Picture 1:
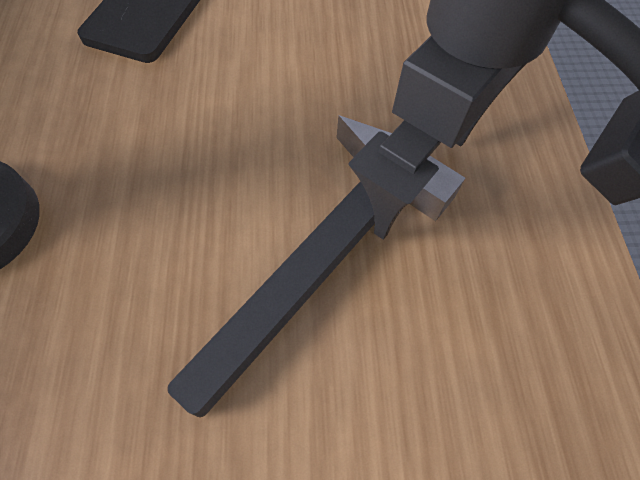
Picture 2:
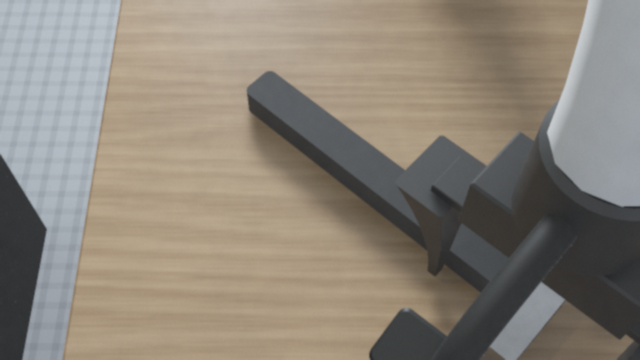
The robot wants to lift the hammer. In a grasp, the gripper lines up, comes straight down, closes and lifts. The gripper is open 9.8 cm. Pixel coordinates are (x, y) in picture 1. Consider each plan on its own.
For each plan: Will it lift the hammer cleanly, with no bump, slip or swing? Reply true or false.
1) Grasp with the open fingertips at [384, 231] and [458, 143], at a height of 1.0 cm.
true
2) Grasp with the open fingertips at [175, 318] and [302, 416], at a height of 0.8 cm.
false
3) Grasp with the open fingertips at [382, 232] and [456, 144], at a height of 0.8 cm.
true
